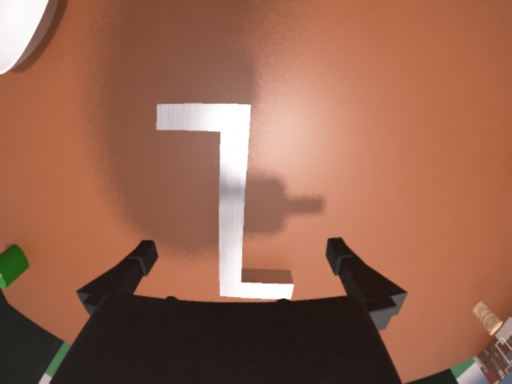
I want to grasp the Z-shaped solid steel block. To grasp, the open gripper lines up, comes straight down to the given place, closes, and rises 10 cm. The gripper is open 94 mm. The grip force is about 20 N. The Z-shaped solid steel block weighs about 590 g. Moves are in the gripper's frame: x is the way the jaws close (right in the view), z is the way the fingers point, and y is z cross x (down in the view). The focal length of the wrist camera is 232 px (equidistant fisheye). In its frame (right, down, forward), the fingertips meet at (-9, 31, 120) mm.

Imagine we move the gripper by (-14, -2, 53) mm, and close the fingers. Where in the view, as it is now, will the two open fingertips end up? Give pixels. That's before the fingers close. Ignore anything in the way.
(164, 209) and (288, 207)

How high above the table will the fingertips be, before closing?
5 mm

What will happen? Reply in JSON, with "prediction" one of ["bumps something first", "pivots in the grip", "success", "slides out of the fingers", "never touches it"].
{"prediction": "success"}
